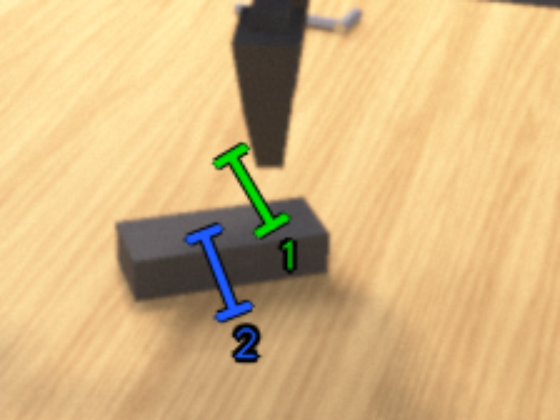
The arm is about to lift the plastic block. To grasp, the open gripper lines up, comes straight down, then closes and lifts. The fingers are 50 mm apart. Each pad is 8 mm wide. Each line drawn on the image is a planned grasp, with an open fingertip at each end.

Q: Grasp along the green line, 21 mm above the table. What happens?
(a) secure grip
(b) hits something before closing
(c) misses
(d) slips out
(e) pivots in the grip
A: c
